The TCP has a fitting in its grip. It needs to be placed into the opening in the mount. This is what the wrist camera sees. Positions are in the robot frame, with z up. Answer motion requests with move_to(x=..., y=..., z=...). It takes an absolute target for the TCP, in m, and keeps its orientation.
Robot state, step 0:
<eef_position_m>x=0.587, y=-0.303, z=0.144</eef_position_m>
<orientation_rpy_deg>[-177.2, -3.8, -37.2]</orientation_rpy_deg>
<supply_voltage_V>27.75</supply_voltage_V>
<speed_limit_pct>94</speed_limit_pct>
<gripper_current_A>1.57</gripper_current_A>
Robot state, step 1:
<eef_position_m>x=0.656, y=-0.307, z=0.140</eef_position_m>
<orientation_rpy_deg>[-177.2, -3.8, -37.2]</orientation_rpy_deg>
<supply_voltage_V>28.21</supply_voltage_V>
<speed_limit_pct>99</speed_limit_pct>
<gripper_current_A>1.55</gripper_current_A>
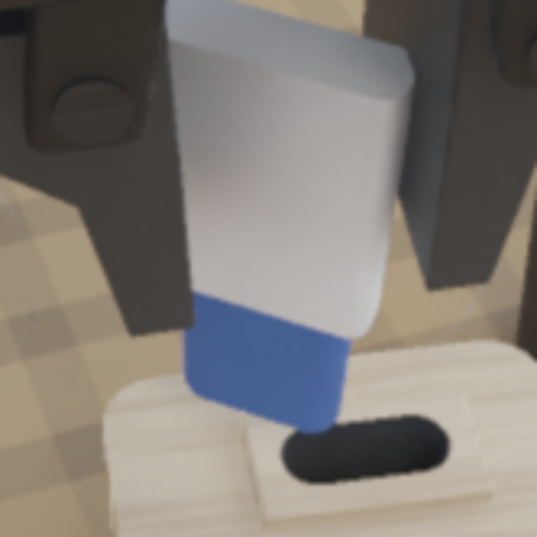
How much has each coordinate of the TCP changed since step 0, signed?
x=0.069, y=-0.004, z=-0.004
